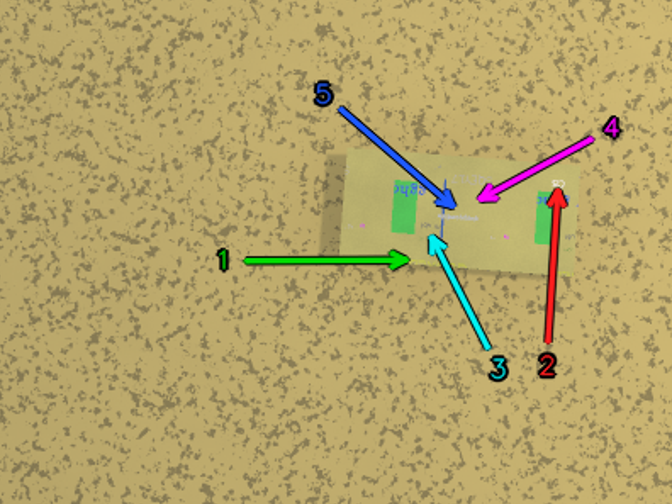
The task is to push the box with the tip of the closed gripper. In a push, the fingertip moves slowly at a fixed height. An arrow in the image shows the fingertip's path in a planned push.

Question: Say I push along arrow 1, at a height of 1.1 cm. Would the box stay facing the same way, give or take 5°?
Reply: No
